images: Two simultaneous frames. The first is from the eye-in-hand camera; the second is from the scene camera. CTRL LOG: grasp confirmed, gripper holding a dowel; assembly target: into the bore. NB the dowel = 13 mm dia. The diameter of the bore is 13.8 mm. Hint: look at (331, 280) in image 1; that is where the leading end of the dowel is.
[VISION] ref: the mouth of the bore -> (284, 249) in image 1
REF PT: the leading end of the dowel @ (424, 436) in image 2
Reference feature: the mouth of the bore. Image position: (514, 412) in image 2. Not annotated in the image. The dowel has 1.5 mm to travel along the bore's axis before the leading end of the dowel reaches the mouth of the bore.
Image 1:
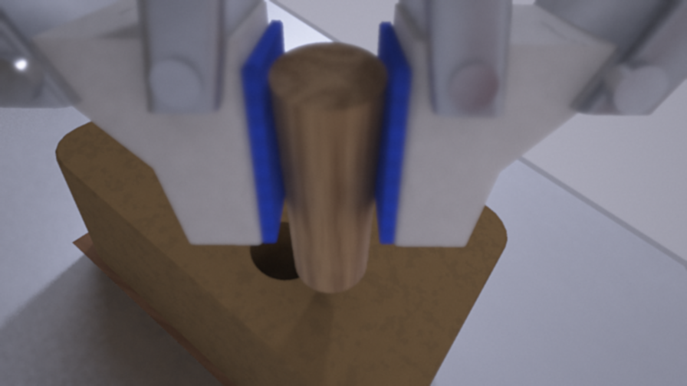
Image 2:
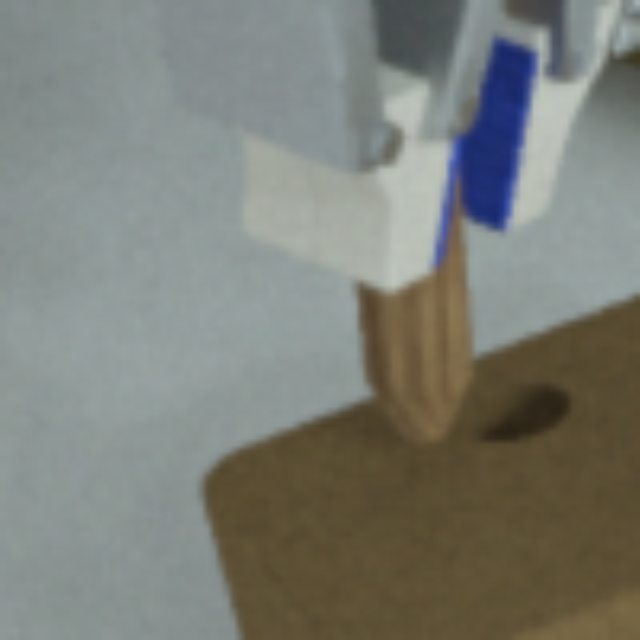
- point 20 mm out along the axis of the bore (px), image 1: (298, 188)
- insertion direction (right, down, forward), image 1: [-0.22, 0.62, 0.76]
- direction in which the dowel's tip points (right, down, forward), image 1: [-0.01, 0.64, 0.76]
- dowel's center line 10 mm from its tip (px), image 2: (418, 356)
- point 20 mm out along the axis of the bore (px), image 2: (482, 264)
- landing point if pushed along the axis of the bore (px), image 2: (427, 447)
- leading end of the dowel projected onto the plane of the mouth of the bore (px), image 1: (330, 284)
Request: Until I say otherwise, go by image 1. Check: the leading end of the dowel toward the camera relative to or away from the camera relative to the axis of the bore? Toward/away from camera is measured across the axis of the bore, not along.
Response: toward
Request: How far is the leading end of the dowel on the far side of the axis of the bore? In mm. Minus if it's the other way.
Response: -4.4
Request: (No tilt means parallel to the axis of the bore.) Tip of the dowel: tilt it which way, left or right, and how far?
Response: 12° to the left
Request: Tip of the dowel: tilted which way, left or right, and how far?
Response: 12° to the right
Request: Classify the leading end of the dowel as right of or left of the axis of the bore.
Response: right
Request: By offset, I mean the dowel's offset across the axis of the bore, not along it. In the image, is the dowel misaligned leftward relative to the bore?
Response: No
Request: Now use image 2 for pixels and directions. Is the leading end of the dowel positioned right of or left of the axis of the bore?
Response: left
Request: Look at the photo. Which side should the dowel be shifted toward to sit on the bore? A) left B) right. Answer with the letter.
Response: B
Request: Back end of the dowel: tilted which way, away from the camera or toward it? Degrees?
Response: Away from the camera, 9°
